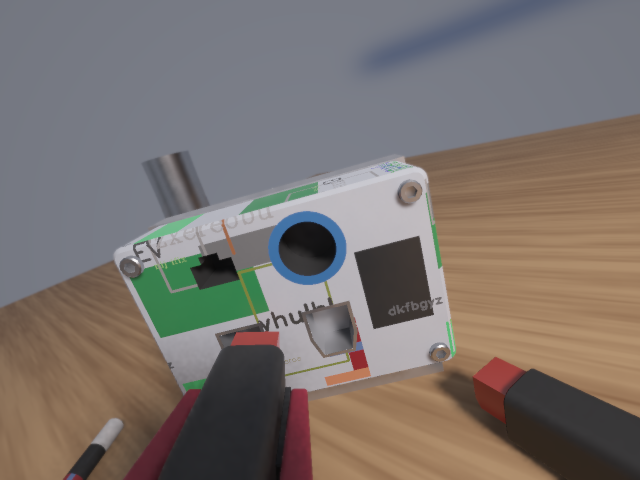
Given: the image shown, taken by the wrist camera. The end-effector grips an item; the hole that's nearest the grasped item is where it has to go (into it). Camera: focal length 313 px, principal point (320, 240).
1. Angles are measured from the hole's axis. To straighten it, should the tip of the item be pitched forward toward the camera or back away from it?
The tip should be pitched forward toward the camera.

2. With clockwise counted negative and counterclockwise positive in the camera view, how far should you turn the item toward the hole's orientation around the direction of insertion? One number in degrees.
+15°

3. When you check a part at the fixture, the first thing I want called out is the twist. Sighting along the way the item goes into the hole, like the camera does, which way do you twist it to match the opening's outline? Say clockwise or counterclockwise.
counterclockwise

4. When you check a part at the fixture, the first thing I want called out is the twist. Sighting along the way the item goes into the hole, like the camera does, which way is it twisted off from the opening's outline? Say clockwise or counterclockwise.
clockwise

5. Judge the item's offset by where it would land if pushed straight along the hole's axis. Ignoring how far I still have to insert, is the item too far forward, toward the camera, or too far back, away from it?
It's too far forward.

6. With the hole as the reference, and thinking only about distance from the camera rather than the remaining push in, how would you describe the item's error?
Closer to the camera than the target

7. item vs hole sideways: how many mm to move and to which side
4 mm, left

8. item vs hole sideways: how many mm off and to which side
4 mm, right

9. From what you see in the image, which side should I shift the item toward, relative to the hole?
The left
